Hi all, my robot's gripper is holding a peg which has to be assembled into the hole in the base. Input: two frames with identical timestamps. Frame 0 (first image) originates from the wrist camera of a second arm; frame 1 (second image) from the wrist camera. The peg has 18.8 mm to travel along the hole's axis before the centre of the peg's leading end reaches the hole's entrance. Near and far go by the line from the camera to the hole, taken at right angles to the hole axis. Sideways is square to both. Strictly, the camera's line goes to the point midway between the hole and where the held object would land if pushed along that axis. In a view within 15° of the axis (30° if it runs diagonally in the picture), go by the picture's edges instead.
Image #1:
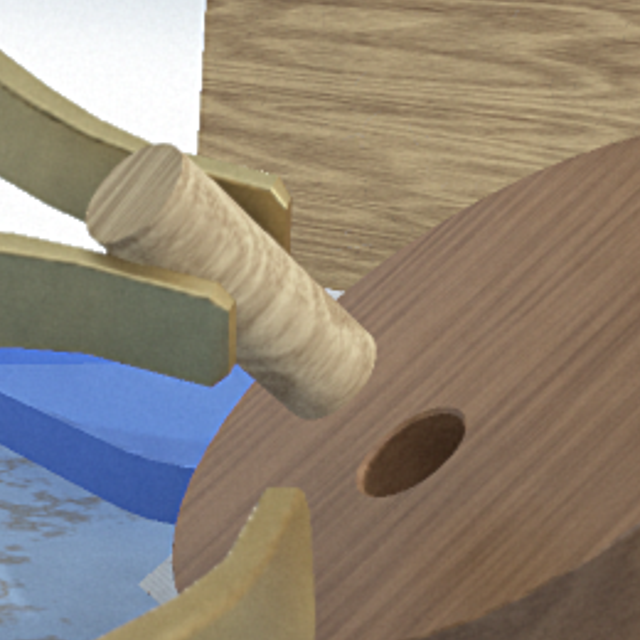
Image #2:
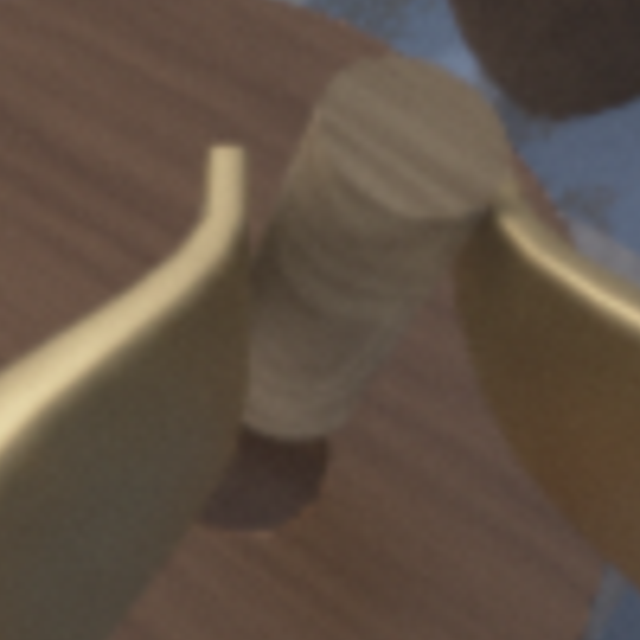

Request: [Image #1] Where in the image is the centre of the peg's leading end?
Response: (330, 372)
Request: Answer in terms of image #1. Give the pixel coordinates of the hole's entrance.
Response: (410, 451)
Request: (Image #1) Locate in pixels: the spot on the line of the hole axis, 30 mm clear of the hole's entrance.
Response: (291, 288)
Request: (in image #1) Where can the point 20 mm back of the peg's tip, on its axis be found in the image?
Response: (234, 284)
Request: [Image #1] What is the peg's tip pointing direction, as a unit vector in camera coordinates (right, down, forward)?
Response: [0.51, 0.49, 0.71]
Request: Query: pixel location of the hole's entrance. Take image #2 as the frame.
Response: (246, 451)
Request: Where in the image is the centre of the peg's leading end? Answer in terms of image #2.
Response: (286, 367)
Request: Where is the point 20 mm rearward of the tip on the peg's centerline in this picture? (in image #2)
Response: (345, 259)
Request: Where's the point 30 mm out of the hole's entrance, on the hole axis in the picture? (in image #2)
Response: (227, 323)
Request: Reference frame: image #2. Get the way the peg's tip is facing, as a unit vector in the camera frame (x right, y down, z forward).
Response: [-0.21, 0.56, 0.80]
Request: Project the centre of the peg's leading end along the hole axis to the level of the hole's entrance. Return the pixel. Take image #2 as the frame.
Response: (292, 443)
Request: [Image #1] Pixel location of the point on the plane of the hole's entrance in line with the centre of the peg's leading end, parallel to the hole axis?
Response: (405, 473)
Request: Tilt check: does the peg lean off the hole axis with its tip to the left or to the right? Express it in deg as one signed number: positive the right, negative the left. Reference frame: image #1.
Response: 8.5
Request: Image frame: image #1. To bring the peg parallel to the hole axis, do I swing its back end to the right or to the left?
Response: Right
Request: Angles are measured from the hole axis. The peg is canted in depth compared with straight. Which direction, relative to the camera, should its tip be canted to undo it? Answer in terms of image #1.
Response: Toward the camera
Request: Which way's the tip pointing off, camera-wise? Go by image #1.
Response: Away from the camera.
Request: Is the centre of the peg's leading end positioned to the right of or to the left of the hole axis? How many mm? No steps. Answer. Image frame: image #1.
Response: Left, 2.5 mm
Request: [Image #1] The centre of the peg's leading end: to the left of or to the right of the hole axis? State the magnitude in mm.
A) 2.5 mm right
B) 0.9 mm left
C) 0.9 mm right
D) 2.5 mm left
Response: D
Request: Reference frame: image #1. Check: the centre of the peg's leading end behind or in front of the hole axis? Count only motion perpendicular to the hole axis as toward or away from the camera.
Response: In front
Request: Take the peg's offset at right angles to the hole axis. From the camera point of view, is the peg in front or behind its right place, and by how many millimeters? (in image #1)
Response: In front, 4.2 mm
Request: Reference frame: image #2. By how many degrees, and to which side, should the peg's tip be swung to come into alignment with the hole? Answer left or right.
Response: 16.3 degrees, right
